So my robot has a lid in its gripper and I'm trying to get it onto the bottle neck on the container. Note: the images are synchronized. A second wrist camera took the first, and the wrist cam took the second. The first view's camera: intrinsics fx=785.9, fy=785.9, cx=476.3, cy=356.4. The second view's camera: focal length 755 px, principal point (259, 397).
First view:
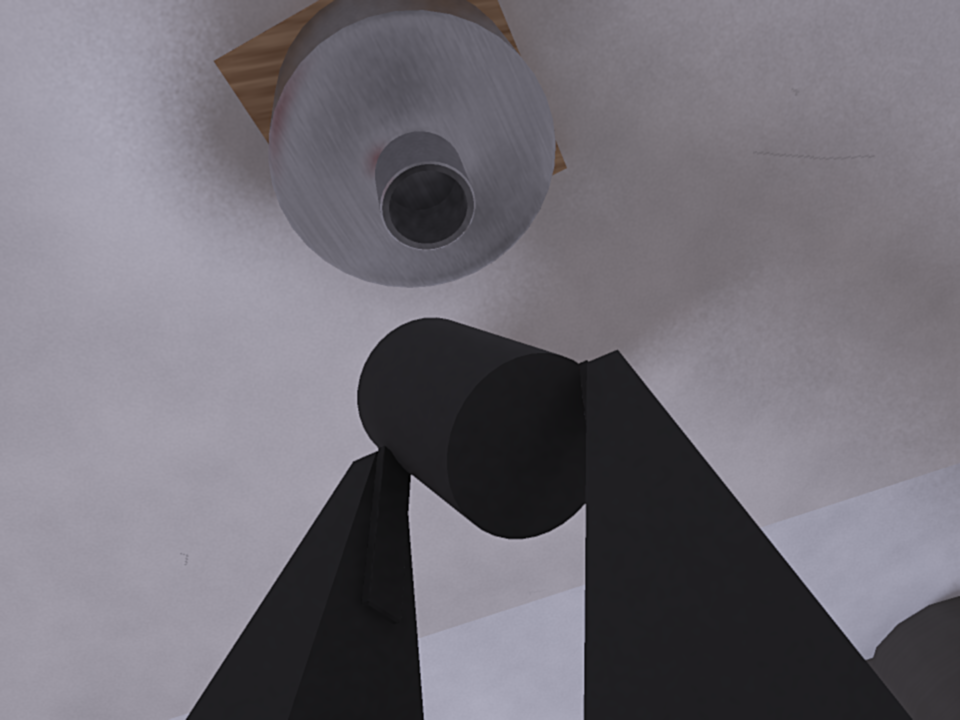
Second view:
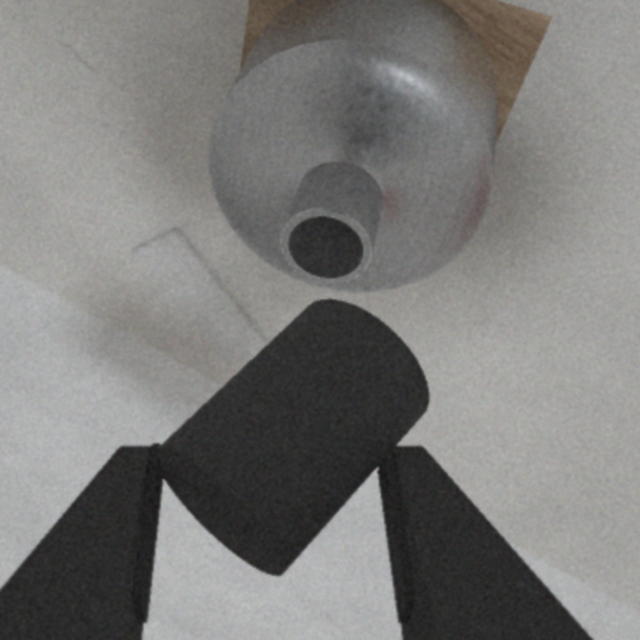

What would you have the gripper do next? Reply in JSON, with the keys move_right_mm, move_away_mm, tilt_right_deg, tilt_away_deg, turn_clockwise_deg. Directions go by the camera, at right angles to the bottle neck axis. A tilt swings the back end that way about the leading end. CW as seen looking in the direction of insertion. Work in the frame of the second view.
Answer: {"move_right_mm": -10.1, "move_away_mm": 9.6, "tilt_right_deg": 27, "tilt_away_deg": -11, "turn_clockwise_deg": 0}
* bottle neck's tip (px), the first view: (428, 208)
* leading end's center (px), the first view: (427, 390)
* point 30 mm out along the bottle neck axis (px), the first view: (453, 297)
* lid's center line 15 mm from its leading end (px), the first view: (474, 415)
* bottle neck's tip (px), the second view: (325, 248)
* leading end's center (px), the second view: (364, 361)
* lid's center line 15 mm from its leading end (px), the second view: (294, 433)
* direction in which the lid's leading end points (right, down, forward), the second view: [0.66, -0.65, 0.39]
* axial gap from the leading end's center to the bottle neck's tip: 33.7 mm
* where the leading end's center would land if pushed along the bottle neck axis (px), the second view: (394, 217)
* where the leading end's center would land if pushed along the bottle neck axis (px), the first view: (406, 277)
